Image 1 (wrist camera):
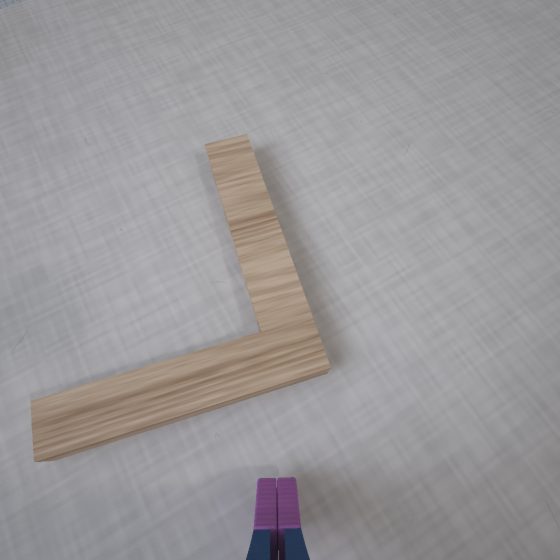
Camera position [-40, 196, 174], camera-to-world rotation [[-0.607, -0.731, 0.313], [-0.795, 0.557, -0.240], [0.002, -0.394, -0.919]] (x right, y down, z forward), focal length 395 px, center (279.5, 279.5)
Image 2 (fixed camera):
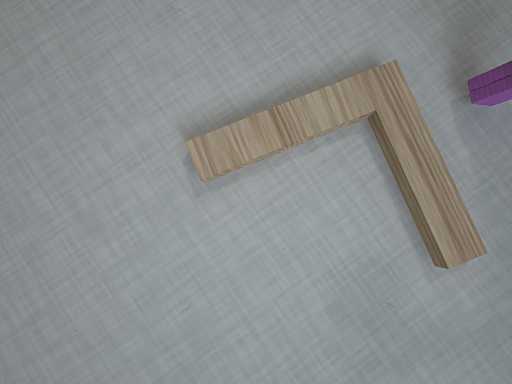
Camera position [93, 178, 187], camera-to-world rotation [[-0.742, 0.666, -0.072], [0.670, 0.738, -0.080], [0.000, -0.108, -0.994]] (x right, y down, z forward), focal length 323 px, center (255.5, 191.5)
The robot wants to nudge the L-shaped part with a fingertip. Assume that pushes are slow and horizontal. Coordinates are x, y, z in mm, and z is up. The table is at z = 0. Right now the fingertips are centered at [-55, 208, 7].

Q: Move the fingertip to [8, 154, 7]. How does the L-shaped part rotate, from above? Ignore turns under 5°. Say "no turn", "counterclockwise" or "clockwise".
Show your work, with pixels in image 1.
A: The push goes from [277, 504] to [289, 295].
In image 1, it goes mostly up.
The center of mass is at [221, 305].
The push's line passes right of the center of mass.
Pushing up, right of the center of mass, turns it counterclockwise.
Answer: counterclockwise

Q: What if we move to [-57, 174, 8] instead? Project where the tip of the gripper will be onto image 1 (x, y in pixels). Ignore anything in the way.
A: [350, 448]

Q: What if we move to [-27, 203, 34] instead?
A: [237, 430]

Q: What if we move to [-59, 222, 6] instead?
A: [252, 543]

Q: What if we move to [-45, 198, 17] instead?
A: [281, 465]
